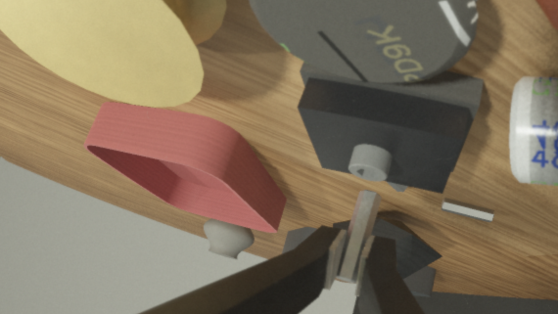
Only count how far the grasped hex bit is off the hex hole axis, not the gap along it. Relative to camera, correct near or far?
Near
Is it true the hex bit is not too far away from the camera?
No
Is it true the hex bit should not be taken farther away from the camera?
Yes
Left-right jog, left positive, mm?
2.9 mm
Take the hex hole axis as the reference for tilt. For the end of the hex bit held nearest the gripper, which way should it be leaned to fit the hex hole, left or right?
right
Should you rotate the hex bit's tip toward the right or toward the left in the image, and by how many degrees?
Toward the left, 2°
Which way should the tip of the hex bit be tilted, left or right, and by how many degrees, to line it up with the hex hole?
Left, 2 degrees
